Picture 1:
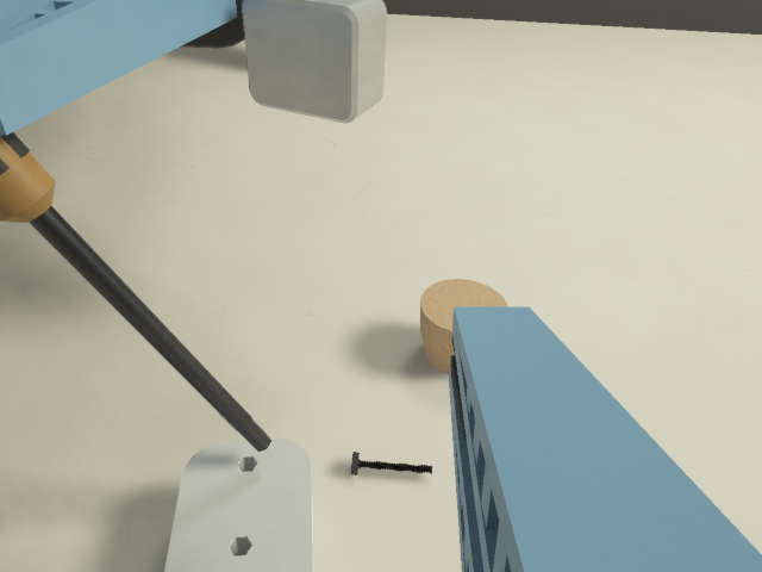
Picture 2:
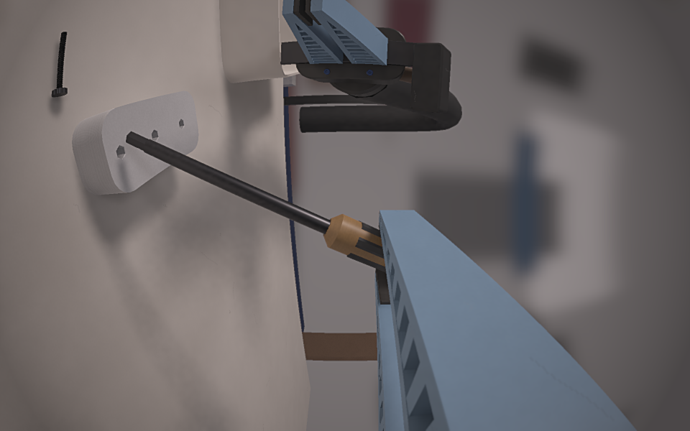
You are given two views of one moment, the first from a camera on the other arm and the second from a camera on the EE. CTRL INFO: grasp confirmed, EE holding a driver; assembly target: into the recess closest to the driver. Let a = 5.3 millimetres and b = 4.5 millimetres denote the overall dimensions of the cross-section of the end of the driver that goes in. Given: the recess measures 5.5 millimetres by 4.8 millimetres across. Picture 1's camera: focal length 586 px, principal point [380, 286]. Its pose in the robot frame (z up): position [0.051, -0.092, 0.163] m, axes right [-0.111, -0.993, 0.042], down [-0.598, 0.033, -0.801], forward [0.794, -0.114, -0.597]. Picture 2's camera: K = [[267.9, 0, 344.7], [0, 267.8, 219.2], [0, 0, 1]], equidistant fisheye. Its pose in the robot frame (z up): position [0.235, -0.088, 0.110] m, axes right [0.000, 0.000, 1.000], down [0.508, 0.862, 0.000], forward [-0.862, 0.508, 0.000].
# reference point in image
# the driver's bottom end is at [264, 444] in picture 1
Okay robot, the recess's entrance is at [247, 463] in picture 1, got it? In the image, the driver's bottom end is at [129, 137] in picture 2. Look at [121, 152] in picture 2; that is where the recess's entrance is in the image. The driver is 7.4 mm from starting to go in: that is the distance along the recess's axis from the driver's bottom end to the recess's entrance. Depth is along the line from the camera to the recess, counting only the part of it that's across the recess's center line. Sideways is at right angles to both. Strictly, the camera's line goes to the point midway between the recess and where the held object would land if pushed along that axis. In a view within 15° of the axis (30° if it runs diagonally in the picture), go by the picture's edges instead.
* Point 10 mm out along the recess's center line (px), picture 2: [137, 149]
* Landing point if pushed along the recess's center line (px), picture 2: [117, 140]
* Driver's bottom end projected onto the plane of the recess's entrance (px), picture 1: [266, 461]
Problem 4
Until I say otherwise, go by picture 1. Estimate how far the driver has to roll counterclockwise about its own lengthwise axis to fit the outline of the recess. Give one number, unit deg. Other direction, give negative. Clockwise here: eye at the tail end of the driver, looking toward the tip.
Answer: +4
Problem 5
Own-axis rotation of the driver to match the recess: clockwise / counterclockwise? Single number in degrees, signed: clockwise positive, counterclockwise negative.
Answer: -4
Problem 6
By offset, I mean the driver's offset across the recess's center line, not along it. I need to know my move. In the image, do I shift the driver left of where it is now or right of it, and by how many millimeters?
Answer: Left of it, 5 mm
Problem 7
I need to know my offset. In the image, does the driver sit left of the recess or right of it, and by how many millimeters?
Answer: Right of it, 5 mm
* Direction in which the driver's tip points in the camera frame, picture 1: [0.42, 0.70, 0.58]
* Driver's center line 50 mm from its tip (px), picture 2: [239, 188]
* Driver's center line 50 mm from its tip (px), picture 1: [146, 323]
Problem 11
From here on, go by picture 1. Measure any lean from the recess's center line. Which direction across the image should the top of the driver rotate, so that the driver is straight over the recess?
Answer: Right
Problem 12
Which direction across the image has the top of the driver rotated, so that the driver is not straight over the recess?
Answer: Left
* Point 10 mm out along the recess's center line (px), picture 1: [243, 441]
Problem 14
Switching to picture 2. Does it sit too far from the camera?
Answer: No.
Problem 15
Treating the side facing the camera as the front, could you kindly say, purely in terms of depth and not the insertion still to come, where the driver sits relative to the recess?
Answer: In front of it
